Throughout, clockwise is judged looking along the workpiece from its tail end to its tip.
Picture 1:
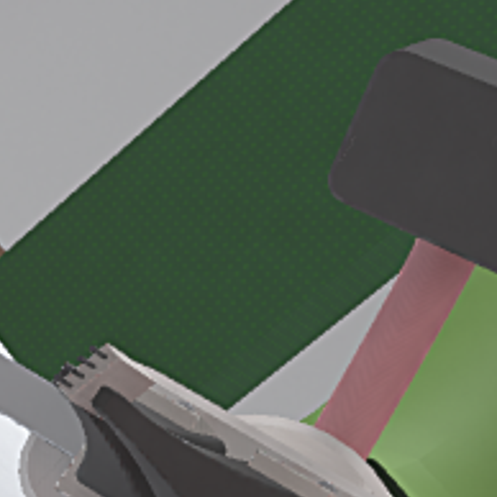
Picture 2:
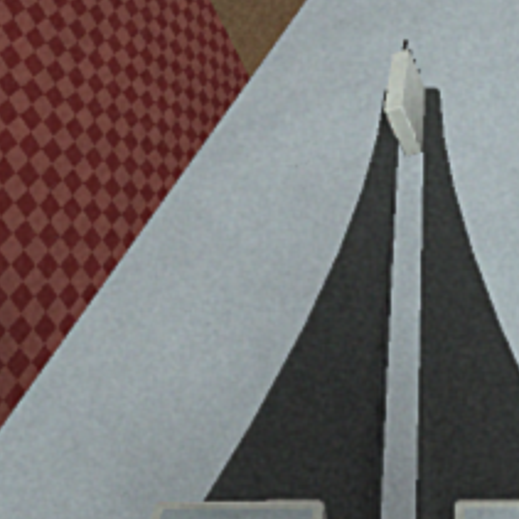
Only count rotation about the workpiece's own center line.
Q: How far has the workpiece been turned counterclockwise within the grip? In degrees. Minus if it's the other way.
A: +19

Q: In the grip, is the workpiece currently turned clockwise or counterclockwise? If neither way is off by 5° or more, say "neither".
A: counterclockwise
